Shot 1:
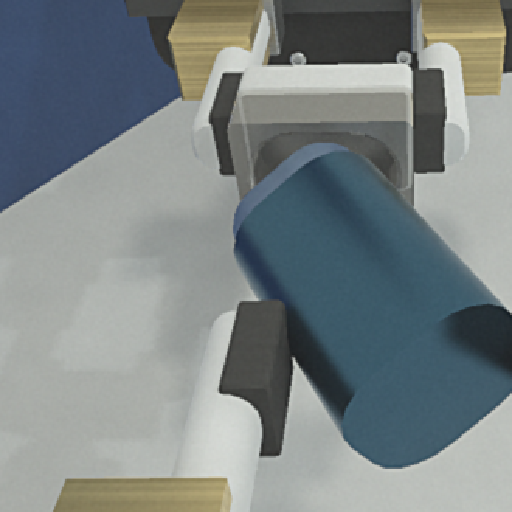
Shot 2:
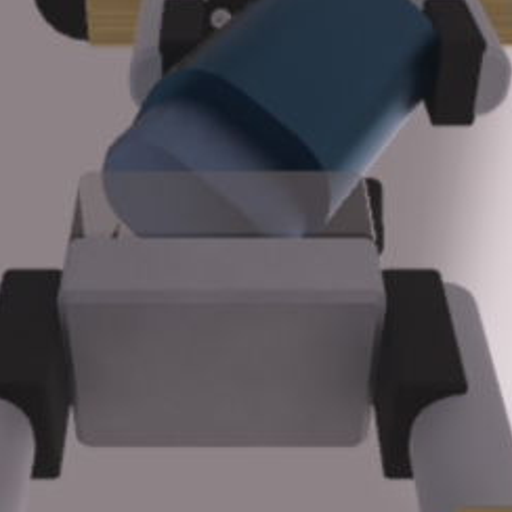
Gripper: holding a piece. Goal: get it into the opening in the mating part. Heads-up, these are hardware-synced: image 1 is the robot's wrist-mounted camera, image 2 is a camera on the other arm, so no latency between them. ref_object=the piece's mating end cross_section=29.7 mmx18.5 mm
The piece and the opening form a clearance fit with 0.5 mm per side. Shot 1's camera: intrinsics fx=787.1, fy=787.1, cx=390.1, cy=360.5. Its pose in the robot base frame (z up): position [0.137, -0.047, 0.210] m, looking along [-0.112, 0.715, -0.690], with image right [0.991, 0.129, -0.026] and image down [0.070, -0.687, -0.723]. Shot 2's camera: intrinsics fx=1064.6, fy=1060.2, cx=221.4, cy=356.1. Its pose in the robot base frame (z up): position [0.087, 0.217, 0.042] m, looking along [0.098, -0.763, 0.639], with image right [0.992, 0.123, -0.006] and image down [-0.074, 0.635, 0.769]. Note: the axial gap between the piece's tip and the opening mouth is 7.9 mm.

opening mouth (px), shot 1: [324, 178]
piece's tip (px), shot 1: [294, 199]
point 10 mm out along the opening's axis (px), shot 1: [321, 206]
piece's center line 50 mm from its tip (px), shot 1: [414, 357]
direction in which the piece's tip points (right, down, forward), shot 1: [-0.47, -0.64, 0.60]
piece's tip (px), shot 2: [182, 220]
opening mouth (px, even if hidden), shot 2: [221, 252]
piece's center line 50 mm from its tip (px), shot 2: [327, 68]
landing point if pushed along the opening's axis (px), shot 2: [181, 253]
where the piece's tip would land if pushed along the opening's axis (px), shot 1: [297, 177]
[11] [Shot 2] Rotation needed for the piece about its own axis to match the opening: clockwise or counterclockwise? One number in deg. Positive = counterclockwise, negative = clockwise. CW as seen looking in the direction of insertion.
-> -29
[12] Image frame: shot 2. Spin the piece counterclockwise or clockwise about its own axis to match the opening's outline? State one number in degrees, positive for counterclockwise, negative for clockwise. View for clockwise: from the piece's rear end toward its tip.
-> -29
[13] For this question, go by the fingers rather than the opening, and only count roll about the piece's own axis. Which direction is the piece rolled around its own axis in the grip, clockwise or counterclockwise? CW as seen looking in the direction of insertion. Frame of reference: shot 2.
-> counterclockwise
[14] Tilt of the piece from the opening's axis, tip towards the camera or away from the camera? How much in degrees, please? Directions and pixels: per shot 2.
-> away, 2 degrees
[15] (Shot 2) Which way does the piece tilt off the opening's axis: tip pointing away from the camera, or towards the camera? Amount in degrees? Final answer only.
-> away, 2 degrees
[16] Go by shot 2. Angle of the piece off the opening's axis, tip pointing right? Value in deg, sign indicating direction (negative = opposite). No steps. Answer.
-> -28
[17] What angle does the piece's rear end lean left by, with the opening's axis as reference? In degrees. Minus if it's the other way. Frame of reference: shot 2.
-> -28
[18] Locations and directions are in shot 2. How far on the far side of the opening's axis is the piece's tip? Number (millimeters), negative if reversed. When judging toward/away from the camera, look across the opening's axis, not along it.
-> 0.5
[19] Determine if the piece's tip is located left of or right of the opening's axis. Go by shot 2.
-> left
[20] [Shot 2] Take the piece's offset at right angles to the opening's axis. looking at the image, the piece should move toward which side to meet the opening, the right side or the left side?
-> the right side
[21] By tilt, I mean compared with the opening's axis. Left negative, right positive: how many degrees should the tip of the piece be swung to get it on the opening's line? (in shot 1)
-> 28°
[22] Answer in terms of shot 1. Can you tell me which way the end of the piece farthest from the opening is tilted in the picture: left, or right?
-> Right
